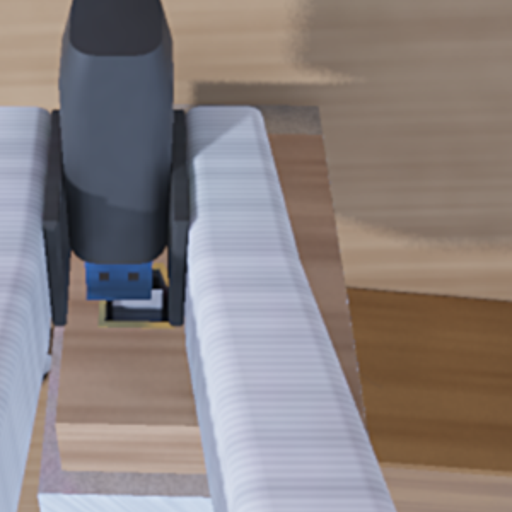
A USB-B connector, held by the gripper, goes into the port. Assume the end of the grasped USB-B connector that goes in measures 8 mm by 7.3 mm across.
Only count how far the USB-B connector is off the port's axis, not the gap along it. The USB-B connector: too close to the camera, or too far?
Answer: Too close
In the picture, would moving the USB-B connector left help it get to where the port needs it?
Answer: No
